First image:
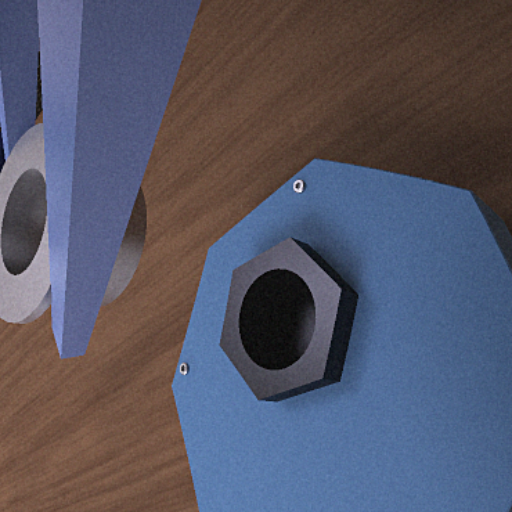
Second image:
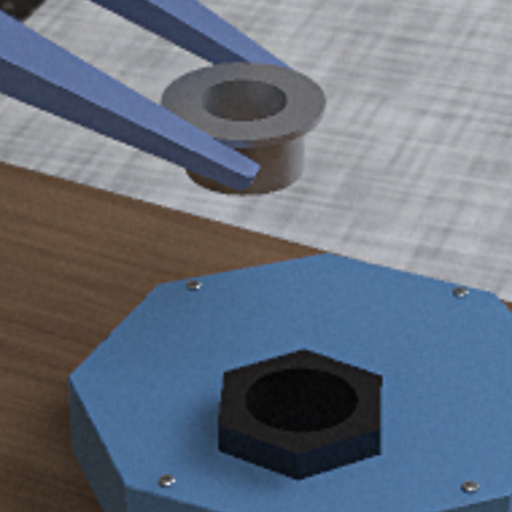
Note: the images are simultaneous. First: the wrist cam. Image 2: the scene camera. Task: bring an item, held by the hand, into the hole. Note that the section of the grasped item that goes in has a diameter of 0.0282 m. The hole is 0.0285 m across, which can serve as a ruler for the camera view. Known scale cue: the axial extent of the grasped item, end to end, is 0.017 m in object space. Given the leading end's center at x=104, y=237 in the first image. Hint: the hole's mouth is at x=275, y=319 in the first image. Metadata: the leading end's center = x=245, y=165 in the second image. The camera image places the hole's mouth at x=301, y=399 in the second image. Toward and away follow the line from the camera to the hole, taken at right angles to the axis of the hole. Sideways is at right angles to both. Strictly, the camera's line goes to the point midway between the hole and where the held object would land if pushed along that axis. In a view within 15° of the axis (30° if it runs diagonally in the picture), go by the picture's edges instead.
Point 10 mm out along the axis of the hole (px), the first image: x=250, y=313
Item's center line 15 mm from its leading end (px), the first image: x=34, y=223
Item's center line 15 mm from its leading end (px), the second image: x=243, y=109
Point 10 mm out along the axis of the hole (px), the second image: x=301, y=366
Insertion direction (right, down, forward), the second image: [-0.05, 0.82, 0.58]
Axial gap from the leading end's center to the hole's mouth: 63.9 mm
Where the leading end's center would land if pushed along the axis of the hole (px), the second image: x=247, y=389
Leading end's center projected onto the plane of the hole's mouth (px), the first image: x=310, y=289
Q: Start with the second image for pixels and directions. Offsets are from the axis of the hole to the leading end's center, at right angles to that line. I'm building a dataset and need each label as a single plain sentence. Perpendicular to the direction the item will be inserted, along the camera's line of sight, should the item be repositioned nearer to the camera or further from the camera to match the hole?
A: It should be repositioned nearer to the camera.
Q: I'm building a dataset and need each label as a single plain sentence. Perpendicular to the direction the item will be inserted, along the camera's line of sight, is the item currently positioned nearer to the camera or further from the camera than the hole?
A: It is positioned further from the camera.
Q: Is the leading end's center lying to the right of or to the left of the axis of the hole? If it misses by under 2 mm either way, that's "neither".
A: Left
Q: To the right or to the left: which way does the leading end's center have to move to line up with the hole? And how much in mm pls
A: Right, 13.4 mm
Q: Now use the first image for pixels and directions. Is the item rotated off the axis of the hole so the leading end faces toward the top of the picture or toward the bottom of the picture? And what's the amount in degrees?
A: Down, 1°
